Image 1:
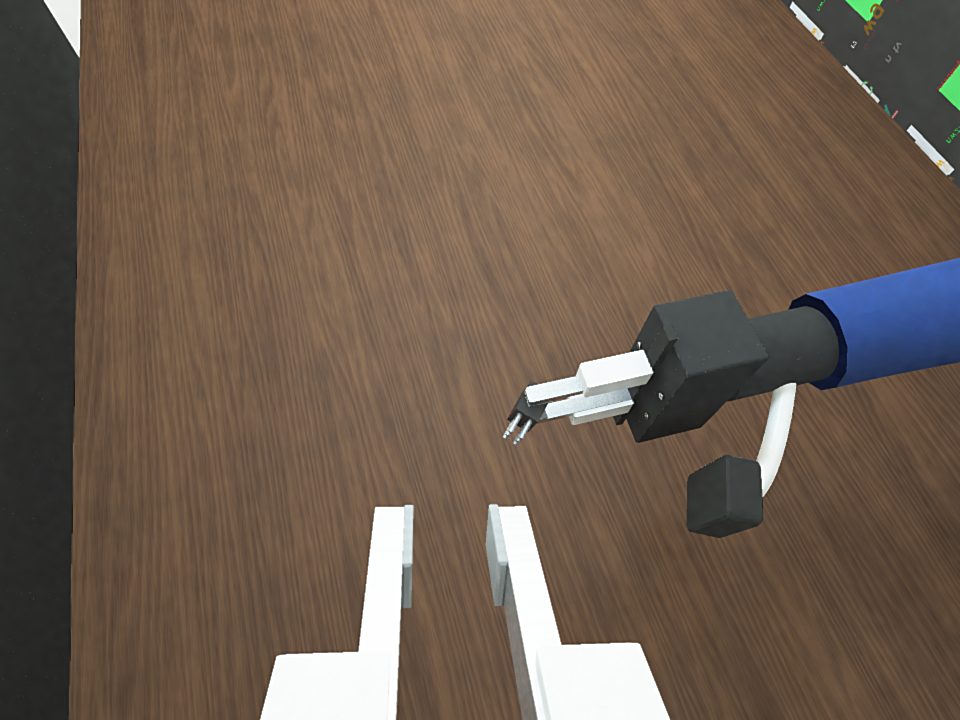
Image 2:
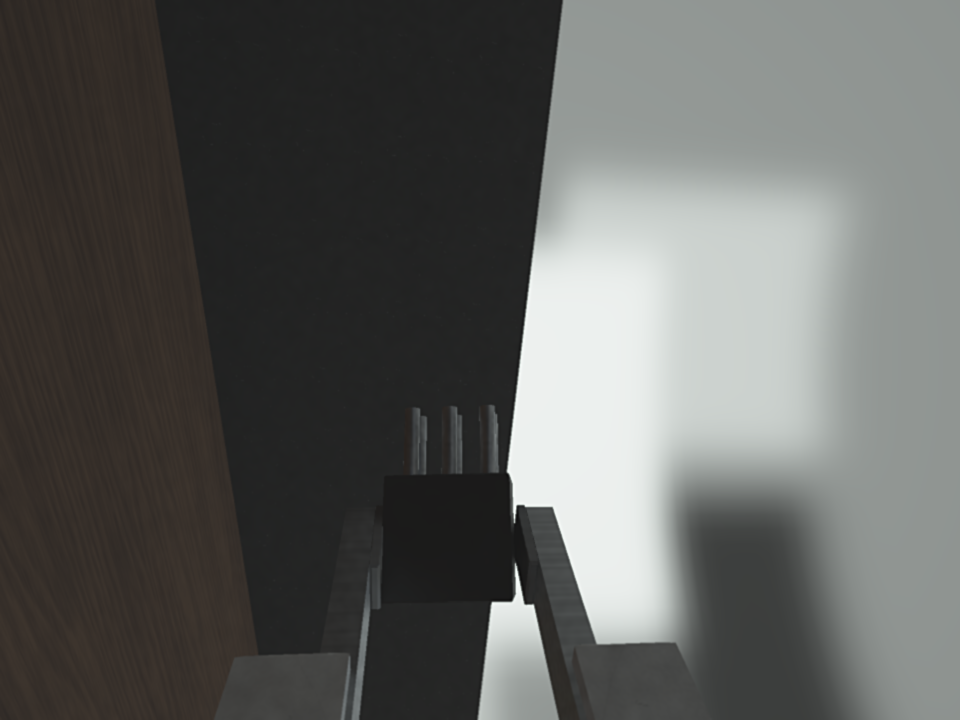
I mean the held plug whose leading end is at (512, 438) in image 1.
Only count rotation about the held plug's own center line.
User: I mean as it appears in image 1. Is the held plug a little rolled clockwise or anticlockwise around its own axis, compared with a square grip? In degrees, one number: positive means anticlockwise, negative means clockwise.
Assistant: -12
